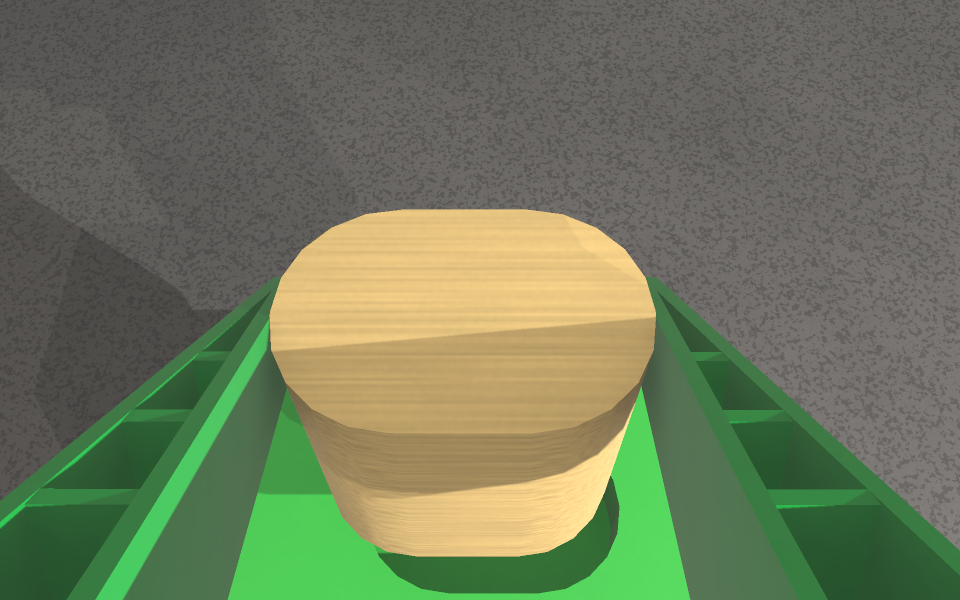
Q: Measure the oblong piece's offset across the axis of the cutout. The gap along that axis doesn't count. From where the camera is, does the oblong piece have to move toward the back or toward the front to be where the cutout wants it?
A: front

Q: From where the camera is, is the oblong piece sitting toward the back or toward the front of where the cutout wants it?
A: back

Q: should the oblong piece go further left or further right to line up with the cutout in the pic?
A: further right

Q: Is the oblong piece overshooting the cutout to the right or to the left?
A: left

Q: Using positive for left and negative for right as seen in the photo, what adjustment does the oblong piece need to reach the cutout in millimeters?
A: -3.9 mm
